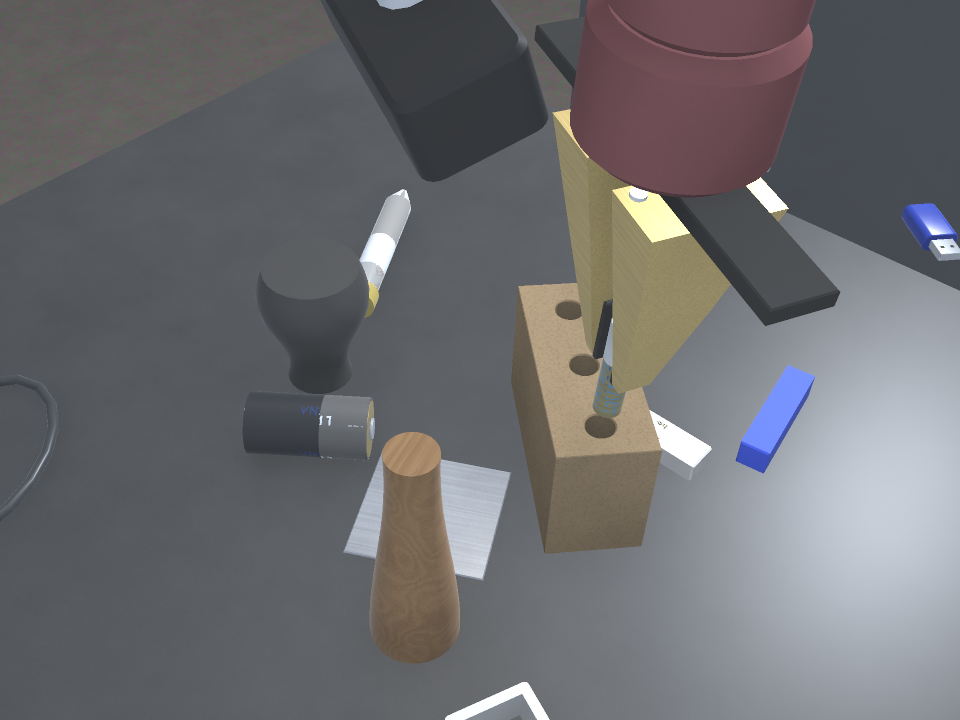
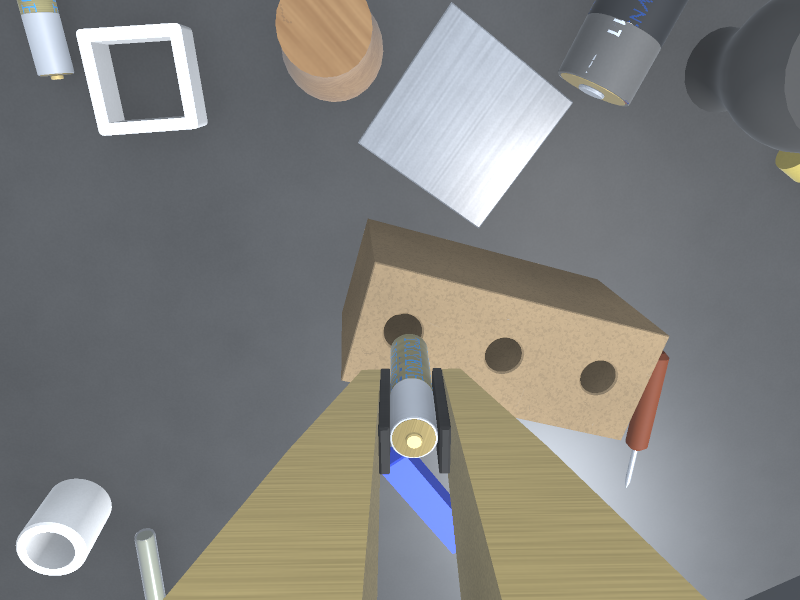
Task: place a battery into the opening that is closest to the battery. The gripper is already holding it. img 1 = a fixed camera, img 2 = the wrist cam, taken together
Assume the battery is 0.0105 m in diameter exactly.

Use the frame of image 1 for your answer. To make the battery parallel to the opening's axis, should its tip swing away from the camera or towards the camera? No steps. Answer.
towards
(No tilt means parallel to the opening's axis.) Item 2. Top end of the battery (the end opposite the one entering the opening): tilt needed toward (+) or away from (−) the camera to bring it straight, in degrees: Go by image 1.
-3.4°
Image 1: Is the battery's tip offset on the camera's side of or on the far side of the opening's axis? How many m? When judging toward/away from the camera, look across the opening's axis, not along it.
0.0021 m to the far side
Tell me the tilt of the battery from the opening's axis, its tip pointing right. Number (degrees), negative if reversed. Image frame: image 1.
-2.8
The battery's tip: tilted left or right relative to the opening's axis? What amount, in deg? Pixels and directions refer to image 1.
2.8 degrees left
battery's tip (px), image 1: (606, 407)
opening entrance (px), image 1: (600, 425)
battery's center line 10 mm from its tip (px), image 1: (611, 389)
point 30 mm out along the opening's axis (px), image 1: (609, 366)
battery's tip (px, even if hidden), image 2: (409, 350)
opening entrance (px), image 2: (403, 332)
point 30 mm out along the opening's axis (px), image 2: (414, 379)
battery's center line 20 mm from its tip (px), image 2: (410, 384)
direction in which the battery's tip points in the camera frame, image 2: [-0.01, -0.35, 0.94]
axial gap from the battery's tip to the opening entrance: 0.0078 m
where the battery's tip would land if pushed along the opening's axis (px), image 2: (406, 339)
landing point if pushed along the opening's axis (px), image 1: (604, 422)
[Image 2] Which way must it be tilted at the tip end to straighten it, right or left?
left
